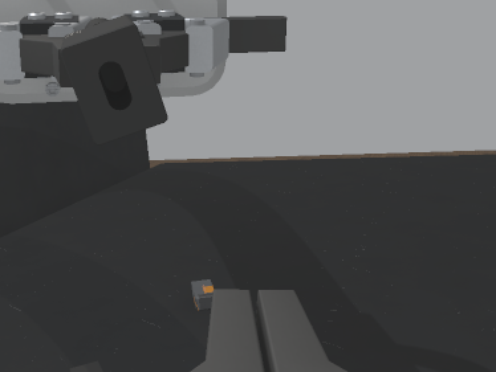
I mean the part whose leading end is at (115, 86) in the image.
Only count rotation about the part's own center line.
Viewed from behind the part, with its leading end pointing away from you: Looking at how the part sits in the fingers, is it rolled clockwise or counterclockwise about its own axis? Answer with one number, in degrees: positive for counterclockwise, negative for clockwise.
-18
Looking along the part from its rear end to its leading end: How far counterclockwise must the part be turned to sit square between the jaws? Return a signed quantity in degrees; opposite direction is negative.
18
